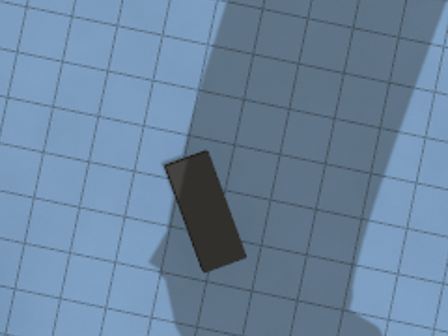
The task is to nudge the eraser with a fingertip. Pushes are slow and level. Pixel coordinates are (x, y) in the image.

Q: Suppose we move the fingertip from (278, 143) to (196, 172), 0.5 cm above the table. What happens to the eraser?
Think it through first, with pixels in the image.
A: In the image, it goes mostly left.
The center of mass is at (204, 210).
The push's line passes above the center of mass.
Pushing left, above the center of mass, turns it counterclockwise.
Answer: It slides, and turns counterclockwise by about 25° (seen from above).
